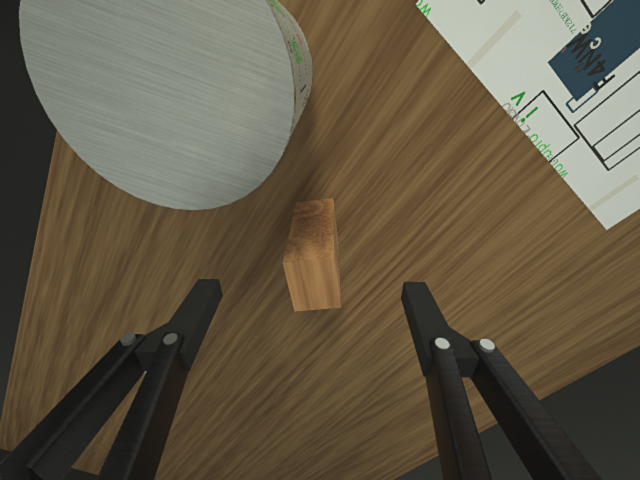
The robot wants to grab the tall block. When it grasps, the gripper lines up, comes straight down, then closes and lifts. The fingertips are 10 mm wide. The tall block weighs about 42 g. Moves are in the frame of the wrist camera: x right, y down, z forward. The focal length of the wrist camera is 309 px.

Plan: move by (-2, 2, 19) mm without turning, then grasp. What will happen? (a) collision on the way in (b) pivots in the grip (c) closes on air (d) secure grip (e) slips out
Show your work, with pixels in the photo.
Open fingertips: (229, 286) and (389, 288)
Their height above the table: 81 mm
Way in: clear.
Between the pads: nothing. They close 6 mm short of it.
Answer: c

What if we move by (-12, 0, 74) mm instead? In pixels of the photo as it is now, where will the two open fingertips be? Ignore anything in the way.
(237, 271) and (356, 273)

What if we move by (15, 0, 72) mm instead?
(275, 272) and (395, 273)
